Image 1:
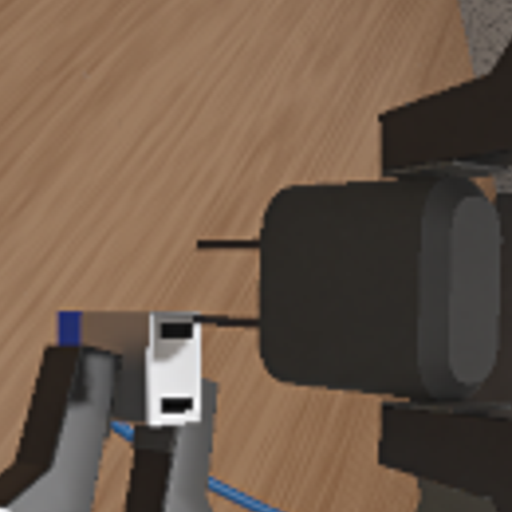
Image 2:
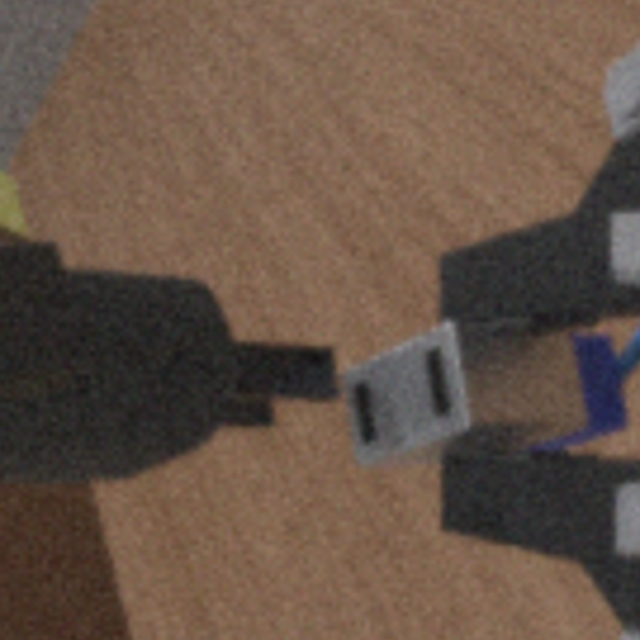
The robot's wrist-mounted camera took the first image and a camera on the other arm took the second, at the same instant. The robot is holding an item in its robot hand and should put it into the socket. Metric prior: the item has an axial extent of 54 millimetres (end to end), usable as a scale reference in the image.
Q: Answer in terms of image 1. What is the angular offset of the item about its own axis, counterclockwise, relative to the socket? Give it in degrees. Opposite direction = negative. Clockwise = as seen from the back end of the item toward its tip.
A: 0
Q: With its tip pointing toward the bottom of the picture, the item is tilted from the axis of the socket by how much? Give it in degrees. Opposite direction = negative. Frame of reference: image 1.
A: -2
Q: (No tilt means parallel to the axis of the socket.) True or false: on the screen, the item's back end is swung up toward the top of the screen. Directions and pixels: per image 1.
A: False
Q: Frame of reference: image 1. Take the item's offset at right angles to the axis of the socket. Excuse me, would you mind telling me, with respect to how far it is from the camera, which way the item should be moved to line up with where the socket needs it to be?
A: Nearer the camera
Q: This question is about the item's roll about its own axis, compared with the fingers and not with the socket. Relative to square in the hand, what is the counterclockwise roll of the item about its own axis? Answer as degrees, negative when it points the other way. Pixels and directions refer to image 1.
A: 0
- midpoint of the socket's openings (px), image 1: (176, 368)
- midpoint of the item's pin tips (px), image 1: (207, 282)
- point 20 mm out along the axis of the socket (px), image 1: (260, 373)
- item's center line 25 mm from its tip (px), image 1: (316, 285)
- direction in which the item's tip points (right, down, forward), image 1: [-0.61, -0.04, 0.79]
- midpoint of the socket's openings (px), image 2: (400, 397)
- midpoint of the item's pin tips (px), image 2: (302, 389)
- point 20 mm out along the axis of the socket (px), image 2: (252, 394)
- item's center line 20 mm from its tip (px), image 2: (162, 384)
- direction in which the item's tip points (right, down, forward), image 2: [0.87, 0.01, 0.49]
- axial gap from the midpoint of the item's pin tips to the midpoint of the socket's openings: 2.1 mm
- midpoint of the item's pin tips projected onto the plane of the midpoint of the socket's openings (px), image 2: (316, 389)
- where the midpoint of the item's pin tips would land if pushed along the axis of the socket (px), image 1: (198, 283)
